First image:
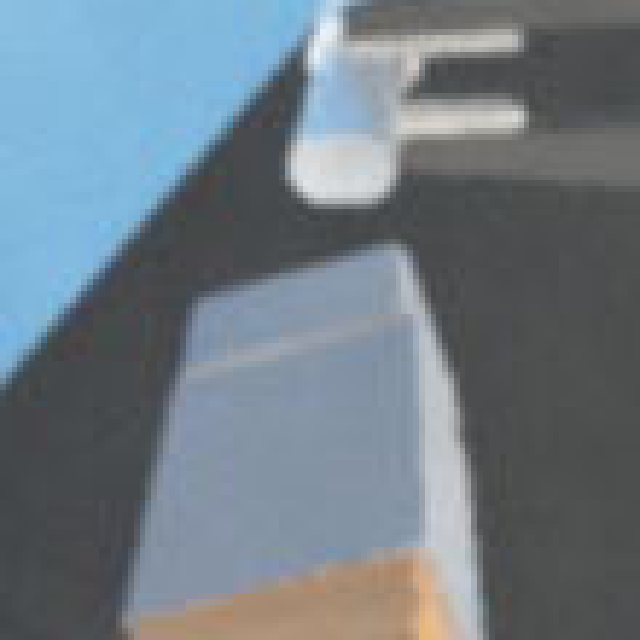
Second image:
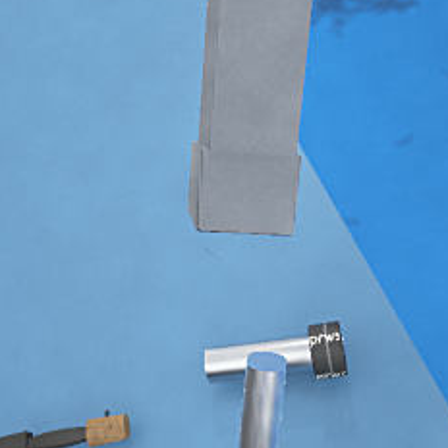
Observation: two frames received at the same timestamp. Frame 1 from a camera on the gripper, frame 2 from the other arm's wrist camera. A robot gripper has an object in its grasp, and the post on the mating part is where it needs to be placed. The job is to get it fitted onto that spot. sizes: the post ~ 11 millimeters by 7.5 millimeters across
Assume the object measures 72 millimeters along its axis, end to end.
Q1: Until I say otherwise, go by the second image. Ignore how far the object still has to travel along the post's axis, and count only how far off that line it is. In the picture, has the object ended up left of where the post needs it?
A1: Yes
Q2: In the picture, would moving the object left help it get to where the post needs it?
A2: No
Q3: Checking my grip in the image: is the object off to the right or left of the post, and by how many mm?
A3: Left, 8 mm
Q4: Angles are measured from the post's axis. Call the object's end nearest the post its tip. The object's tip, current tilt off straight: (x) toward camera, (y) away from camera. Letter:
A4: y
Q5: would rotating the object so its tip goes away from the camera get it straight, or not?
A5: no
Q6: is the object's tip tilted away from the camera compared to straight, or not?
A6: yes
